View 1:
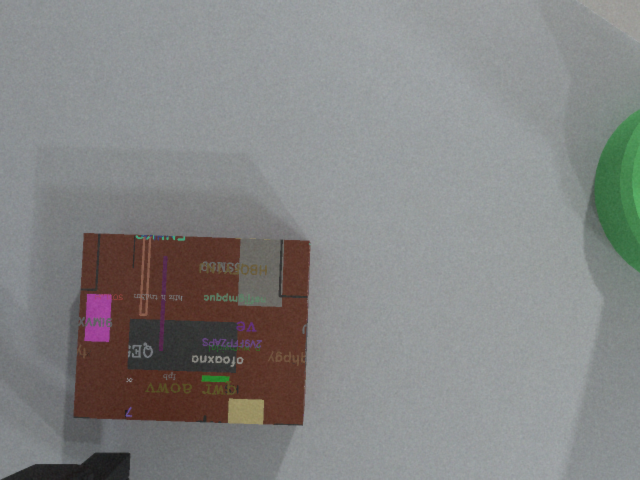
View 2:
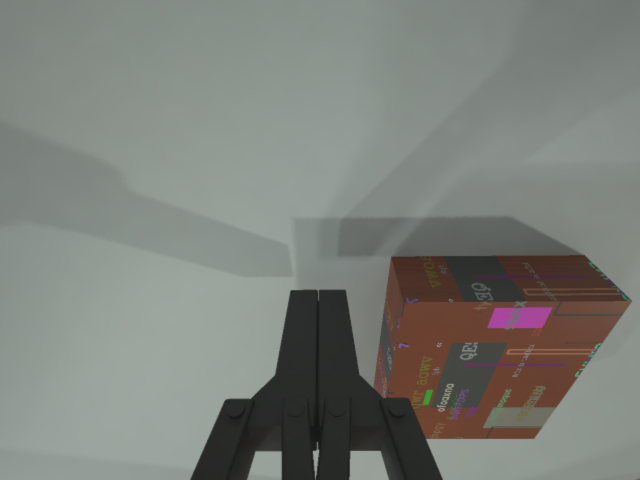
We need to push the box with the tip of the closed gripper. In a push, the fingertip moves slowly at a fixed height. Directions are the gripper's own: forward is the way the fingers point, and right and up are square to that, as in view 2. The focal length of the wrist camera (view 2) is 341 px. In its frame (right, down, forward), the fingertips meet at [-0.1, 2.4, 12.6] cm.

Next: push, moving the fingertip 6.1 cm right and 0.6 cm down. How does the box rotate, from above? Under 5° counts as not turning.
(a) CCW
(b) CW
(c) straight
b
